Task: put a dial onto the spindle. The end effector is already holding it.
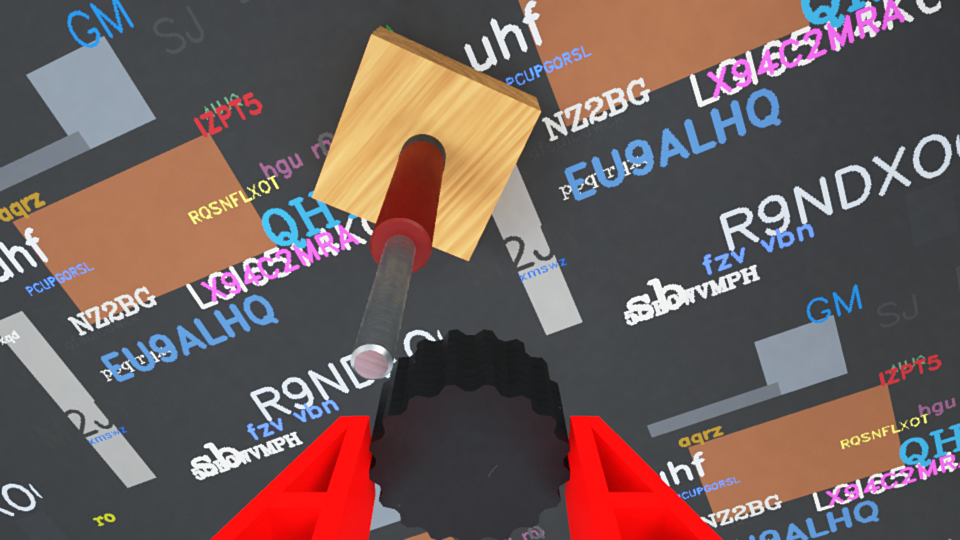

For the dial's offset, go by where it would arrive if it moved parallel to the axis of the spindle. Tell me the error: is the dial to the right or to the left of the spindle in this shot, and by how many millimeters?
To the right, 16 millimeters
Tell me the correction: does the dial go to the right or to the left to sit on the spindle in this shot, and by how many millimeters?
To the left, 16 millimeters
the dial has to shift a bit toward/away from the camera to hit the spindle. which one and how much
toward, 3 mm
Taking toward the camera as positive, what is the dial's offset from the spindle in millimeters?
-3 mm
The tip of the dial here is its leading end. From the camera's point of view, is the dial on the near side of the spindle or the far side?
The far side.
